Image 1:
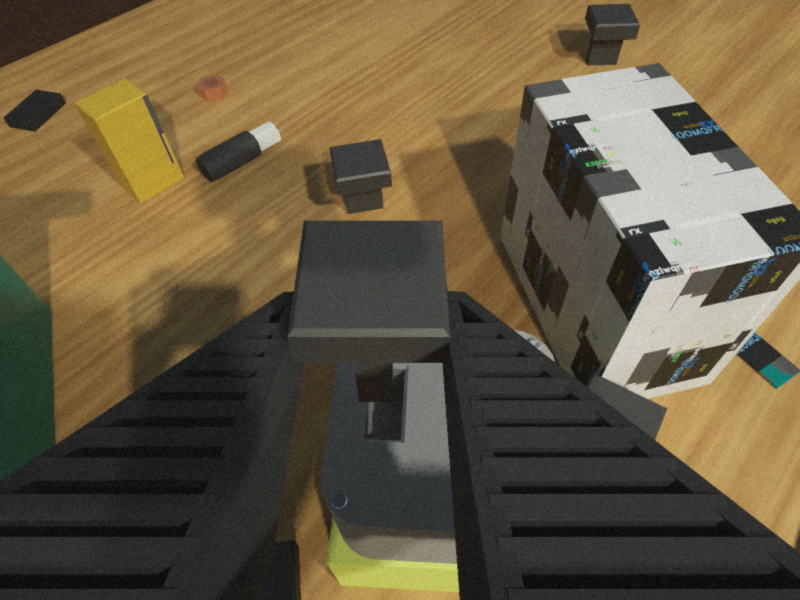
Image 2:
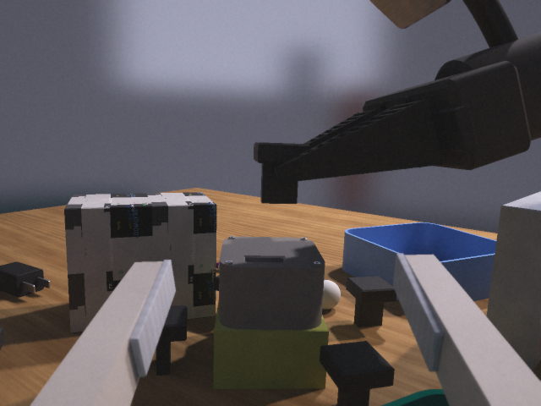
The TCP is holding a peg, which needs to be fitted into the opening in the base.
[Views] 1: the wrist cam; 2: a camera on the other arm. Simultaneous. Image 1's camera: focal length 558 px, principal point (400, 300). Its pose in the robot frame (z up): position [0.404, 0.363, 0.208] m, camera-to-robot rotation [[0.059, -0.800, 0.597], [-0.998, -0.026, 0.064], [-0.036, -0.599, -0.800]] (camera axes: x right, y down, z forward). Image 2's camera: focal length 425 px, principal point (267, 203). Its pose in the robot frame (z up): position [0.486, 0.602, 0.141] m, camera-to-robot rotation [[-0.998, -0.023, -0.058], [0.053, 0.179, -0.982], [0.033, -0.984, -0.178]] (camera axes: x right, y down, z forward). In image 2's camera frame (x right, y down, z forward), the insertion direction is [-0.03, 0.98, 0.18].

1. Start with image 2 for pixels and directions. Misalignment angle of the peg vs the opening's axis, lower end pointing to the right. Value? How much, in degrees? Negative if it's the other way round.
0.1
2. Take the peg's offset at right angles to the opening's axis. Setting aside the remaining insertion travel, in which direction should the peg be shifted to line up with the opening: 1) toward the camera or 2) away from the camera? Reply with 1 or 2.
1
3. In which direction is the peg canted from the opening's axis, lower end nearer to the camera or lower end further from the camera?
Nearer
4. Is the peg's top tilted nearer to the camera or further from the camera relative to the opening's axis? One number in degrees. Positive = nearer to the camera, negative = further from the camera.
-2.1
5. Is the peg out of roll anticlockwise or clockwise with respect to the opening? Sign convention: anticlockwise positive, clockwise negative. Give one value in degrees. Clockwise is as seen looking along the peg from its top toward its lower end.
3.4
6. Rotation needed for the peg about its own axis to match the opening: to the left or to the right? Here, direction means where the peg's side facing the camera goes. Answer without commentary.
Left
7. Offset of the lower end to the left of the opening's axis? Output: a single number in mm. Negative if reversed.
-6.5
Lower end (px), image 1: (376, 363)
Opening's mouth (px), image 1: (385, 400)
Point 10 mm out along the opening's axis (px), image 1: (382, 383)
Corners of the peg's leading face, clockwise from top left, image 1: (362, 327), (393, 327), (392, 402), (358, 402)
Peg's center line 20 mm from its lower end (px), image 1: (373, 310)
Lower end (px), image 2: (278, 202)
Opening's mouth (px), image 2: (264, 258)
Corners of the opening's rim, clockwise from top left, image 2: (245, 255), (283, 256), (285, 261), (245, 261)
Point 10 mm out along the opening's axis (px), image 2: (265, 241)
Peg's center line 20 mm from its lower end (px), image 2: (279, 165)
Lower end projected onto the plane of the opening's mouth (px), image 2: (276, 258)
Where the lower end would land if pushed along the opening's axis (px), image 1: (385, 423)
